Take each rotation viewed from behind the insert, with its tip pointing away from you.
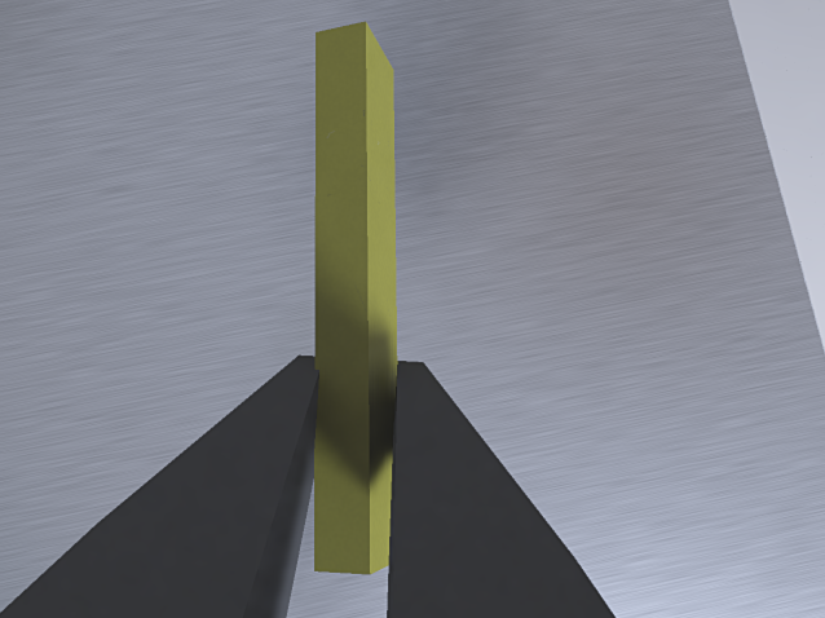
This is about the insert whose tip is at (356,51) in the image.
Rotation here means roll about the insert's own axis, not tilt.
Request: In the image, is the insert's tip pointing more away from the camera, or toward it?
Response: Away

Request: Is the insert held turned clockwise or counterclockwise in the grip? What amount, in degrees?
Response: 17° counterclockwise

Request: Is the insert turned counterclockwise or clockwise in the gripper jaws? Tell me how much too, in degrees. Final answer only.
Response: 17° counterclockwise
